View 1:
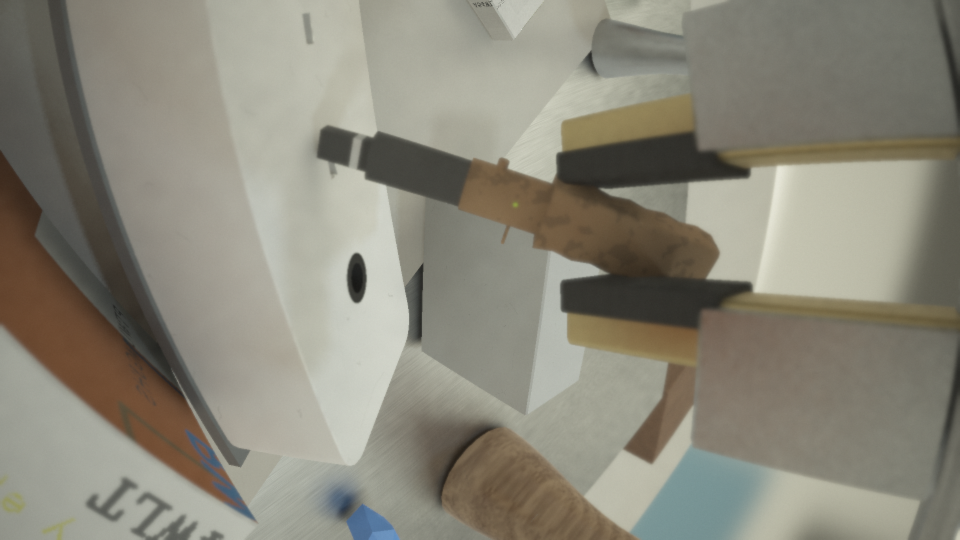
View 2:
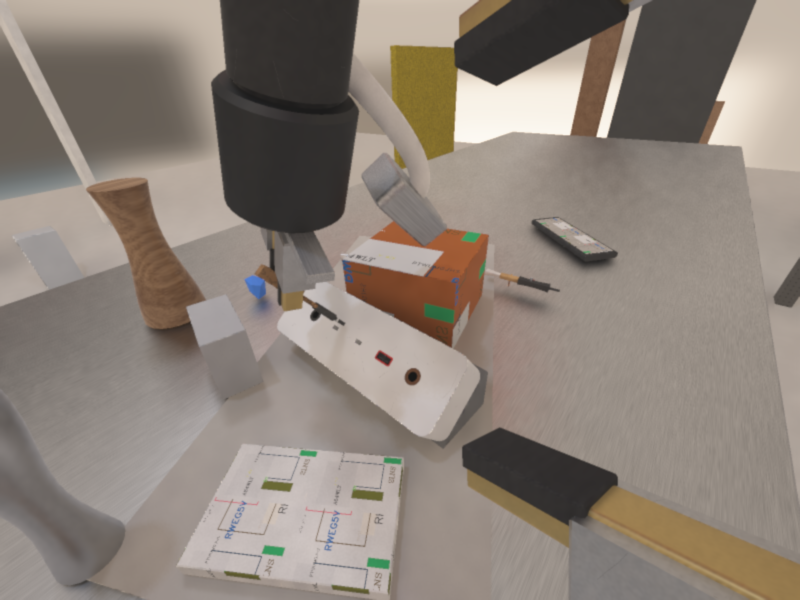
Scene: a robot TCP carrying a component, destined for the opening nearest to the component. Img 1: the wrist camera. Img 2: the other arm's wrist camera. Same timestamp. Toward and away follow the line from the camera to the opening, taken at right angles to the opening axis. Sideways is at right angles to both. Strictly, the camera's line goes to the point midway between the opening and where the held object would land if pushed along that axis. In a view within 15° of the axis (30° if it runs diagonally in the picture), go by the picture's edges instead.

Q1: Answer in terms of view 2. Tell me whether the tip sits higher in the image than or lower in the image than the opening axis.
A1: higher
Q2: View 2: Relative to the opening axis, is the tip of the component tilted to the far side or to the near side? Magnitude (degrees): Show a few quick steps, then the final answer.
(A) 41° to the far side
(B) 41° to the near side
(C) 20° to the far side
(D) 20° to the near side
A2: If it were straight, the component would be seen about 42° from end-on
It's seen about 62° from end-on
Its tail end leans 62 - 42 = 20° to the far side, so its tip points to the near side
Final answer: D
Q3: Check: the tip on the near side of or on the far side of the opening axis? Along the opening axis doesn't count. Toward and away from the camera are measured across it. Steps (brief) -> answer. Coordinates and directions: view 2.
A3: View 2: tip at (343, 323), opening at (335, 327)
View 1: tip at (321, 141), opening at (331, 162)
Let g be the gap along the axis, d the offset away from view 2's camera, and s the offset downward in view 2
s ≈ -5.9 mm
In view 2 it looks -3.5 mm out along the axis: 0.67 g + 0.74 d + 0.01 s = -3.5
In view 1 it looks -4.2 mm across the axis (down is positive): 0.96 d - 0.28 s = -4.2
Solving: g = 1.6 mm, d = -6.1 mm
Final answer: near side
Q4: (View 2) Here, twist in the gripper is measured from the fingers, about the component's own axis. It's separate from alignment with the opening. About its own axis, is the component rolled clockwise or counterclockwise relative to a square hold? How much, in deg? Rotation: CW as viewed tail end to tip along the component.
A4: counterclockwise, 30°
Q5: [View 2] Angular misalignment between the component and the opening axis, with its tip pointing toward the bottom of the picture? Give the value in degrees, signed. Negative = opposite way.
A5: 1
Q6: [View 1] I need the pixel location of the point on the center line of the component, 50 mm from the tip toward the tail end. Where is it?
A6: (575, 220)
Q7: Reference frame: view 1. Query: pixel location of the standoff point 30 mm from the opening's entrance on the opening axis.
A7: (476, 152)
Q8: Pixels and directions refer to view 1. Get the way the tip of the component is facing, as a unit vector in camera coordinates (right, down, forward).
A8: [-0.95, -0.31, -0.03]
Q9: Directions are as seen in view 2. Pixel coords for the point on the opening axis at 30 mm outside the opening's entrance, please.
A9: (312, 313)
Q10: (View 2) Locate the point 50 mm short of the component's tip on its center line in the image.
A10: (292, 290)
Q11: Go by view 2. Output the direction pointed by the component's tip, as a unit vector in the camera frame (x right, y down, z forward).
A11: [0.66, 0.52, 0.54]
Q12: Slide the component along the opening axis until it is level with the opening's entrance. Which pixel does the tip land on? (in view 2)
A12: (344, 324)
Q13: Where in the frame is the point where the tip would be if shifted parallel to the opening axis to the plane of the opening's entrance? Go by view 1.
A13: (313, 142)
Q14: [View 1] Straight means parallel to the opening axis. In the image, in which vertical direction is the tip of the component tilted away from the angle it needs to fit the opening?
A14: Up
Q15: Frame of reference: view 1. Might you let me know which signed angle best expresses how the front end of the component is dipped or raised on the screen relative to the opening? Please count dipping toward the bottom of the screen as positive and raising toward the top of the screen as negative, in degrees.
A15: -20°
